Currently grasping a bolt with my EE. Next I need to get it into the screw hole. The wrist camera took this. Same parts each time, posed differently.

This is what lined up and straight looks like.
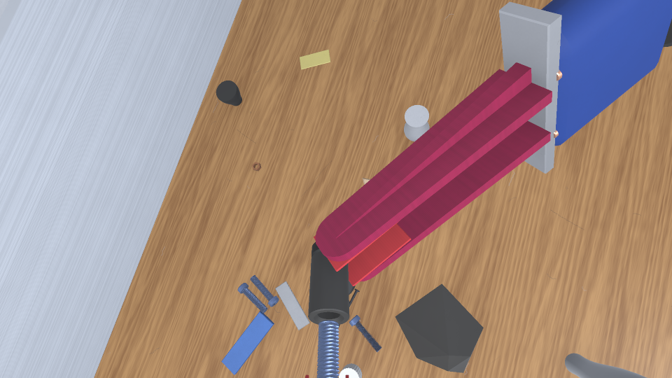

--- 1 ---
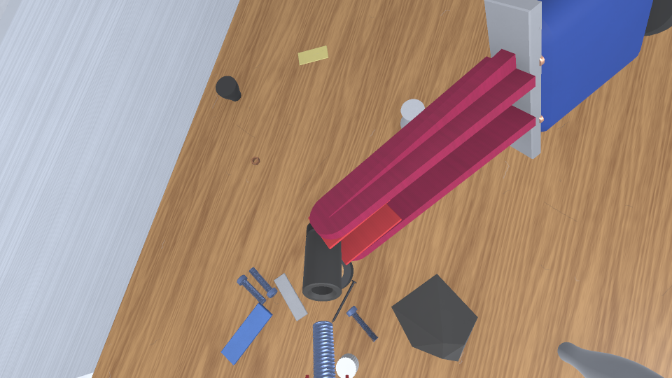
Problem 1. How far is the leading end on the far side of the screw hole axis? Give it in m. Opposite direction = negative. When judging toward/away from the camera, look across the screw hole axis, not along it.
0.0013
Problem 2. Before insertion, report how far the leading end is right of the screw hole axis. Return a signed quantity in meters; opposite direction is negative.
0.0006
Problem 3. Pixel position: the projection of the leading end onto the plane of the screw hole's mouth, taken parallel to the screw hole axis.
(323, 294)
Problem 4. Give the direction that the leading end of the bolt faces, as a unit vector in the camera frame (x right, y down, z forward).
[-0.05, -0.72, 0.69]
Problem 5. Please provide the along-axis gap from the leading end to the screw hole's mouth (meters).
0.0124

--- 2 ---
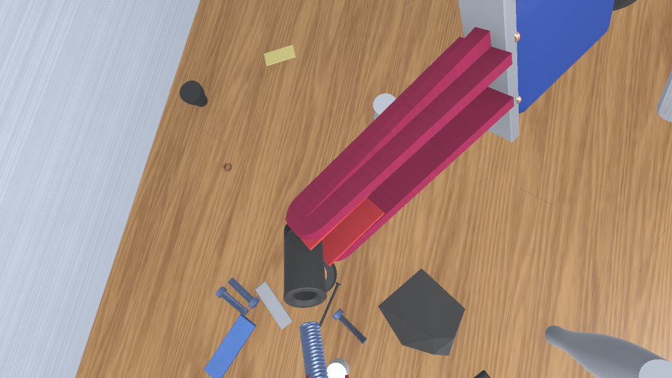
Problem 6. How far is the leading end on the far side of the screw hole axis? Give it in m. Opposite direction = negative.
0.0106
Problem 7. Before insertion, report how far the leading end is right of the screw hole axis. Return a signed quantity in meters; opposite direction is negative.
0.0010
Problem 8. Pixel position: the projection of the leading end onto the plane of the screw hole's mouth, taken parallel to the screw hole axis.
(308, 311)
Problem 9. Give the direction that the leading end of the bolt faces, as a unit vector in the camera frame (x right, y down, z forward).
[-0.19, -0.72, 0.67]
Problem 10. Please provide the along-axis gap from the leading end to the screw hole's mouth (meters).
0.0059

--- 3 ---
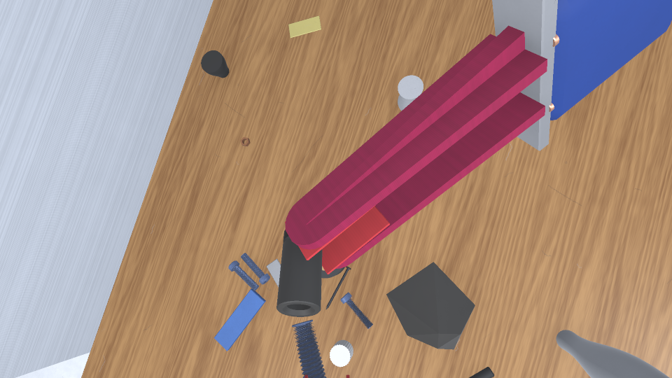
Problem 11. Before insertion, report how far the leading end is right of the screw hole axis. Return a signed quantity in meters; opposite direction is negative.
0.0015
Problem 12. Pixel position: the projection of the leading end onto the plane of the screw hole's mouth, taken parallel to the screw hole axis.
(302, 310)
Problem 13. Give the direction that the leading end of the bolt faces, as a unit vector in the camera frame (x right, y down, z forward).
[-0.25, -0.92, 0.29]
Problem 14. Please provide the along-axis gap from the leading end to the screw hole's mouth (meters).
0.0044

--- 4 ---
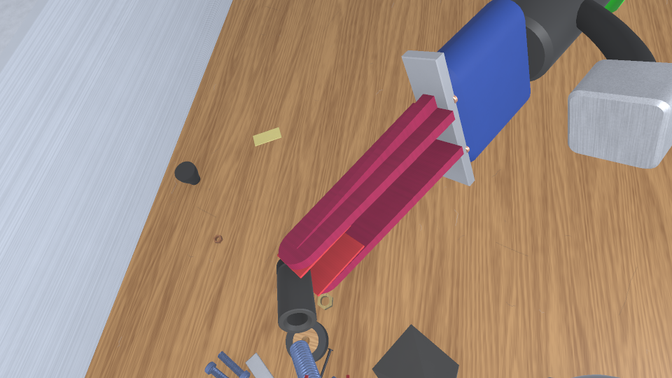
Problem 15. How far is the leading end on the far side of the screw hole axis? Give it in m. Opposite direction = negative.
0.0056
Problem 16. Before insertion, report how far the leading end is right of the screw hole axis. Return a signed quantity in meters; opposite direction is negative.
-0.0003
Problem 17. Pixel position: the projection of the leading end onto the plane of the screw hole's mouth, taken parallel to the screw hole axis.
(297, 330)
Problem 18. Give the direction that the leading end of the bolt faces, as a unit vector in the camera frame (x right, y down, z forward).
[-0.32, -0.28, 0.90]
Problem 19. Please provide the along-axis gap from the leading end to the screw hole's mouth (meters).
0.0081

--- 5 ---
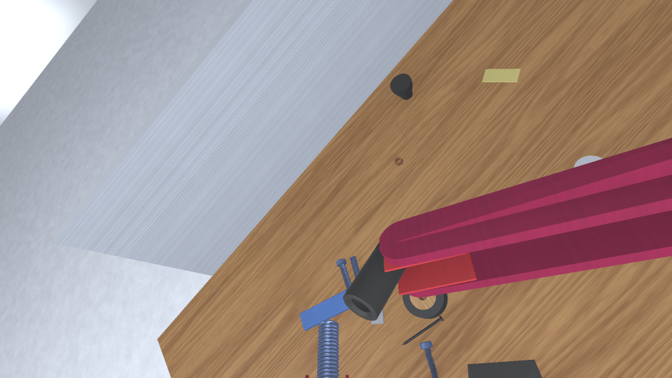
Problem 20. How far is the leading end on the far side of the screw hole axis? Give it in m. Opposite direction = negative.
-0.0020
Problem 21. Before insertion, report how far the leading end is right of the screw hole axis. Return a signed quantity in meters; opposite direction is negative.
-0.0067
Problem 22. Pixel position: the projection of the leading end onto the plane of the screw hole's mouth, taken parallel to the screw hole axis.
(346, 297)
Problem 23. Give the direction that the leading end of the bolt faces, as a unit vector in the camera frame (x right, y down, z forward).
[0.01, -0.75, 0.66]
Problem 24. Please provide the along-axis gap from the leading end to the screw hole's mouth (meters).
0.0129

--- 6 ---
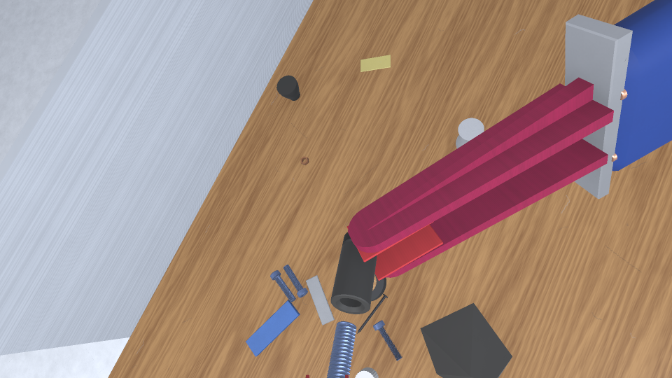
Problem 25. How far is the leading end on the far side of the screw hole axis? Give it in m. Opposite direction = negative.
0.0000
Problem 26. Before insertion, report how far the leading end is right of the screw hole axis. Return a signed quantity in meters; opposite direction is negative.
0.0000
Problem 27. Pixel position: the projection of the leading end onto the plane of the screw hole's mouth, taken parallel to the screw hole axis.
(350, 305)
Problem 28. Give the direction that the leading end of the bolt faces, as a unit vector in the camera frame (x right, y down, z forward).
[0.19, -0.72, 0.66]
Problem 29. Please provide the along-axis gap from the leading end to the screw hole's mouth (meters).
0.0083

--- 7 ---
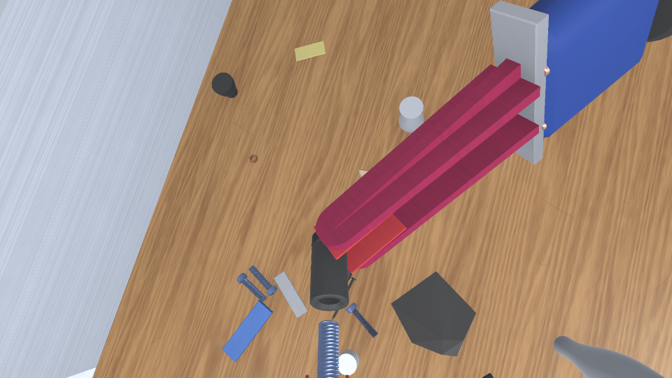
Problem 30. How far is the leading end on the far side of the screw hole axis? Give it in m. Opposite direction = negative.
-0.0041
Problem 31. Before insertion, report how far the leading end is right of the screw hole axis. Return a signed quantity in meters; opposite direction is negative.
-0.0003
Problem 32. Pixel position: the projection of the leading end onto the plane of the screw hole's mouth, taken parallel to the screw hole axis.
(328, 299)
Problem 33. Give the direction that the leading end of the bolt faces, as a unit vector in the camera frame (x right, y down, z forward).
[0.01, -0.75, 0.66]
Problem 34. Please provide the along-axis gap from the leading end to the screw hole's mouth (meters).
0.0098
